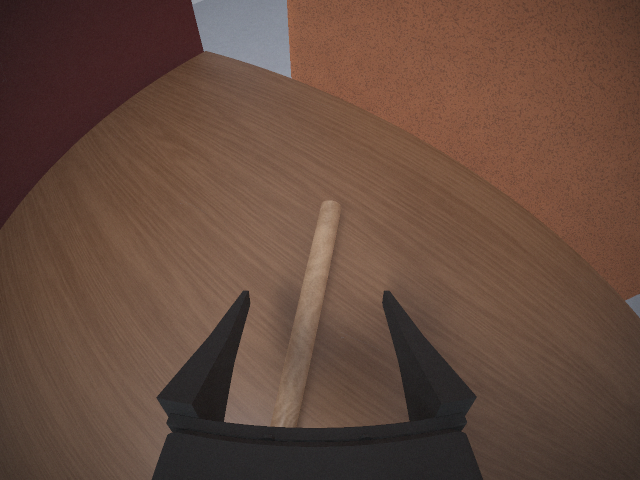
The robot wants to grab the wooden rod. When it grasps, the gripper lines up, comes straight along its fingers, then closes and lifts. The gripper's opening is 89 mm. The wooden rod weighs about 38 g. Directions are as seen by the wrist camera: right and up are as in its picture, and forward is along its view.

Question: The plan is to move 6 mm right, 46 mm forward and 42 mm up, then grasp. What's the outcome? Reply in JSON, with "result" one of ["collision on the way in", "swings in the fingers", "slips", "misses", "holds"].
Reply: {"result": "misses"}

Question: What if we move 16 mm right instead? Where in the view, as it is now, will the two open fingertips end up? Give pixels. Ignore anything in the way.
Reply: (273, 297) and (405, 295)

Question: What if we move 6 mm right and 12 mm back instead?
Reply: (254, 300) and (396, 300)

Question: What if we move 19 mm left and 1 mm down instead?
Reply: (222, 297) and (354, 298)

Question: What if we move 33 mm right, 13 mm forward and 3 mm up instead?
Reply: (299, 290) and (422, 287)

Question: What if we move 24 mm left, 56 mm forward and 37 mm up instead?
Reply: (237, 240) and (341, 240)

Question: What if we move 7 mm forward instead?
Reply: (252, 294) and (380, 294)

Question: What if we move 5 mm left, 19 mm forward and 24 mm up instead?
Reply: (248, 258) and (371, 258)
